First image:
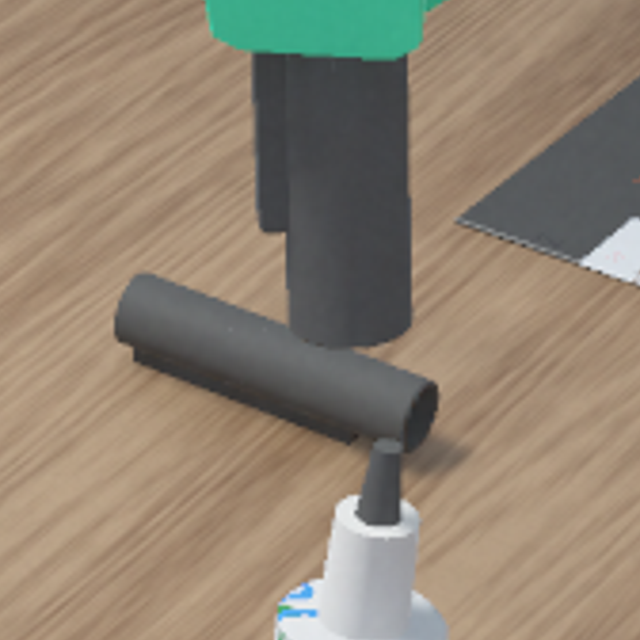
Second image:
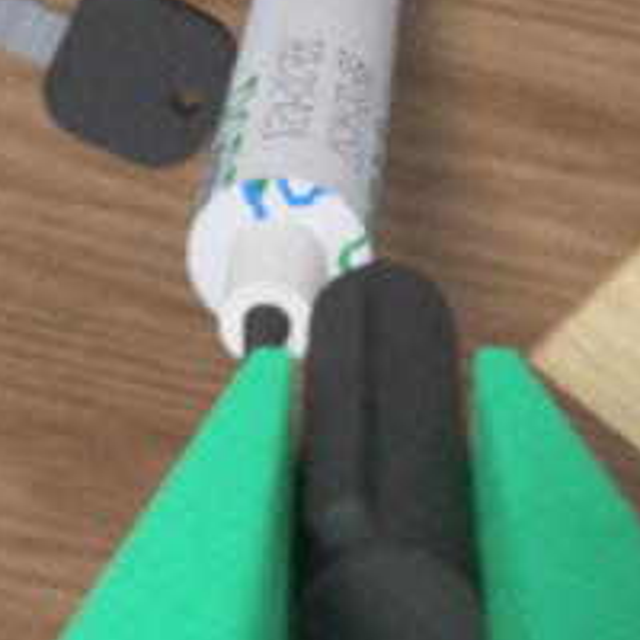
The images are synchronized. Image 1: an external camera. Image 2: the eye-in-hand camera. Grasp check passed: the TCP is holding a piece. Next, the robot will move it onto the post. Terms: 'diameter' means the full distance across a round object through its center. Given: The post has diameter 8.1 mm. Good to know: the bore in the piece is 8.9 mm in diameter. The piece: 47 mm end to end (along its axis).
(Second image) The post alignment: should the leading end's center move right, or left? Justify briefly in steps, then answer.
Leading end at [381, 331], post at [258, 369]
Gap along the axis ≈ 5.3 mm
Pushed straight on, it lands at [384, 295]
Its miss has a component of 114.3 px right
Scale that way ≈ 13.43 px/mm
Offset = 114.3 / 13.43 = 8.5 mm
So: Left
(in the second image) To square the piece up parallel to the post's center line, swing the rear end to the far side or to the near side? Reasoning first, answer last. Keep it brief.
If it were straight, the piece would be seen about 29° from end-on
It's seen about 20° from end-on
Its rear end leans 29 - 20 = 9° to the near side, so its leading end points to the far side
So: Far side
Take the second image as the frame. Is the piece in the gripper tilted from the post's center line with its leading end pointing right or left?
Left
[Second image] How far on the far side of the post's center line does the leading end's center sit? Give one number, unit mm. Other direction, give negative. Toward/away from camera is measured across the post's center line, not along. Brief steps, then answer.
The second image: leading end at [381, 331], post at [258, 369]
The first image: leading end at [350, 325], post at [388, 446]
Let g be the gap along the axis, d the offset away from the second image's camera, and s the offset to the right in the second image
s ≈ 8.5 mm
In the second image it looks -4.3 mm out along the axis: 0.51 g + 0.86 d - 0.04 s = -4.3
In the first image it looks 9.7 mm out along the axis: 0.87 g - 0.15 d + 0.47 s = 9.7
Solving: g = 5.2 mm, d = -7.7 mm
So: -7.7
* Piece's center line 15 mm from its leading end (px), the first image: [346, 161]
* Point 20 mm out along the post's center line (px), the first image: [418, 235]
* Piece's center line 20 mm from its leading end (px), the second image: [383, 440]
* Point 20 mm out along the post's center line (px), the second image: [229, 521]
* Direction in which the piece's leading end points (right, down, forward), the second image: [0.00, -0.21, 0.98]
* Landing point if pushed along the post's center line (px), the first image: [343, 379]
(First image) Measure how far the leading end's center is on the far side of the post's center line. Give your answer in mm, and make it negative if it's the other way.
10.5
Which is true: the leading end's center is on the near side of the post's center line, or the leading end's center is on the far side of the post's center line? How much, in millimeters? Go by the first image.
10.5 mm to the far side
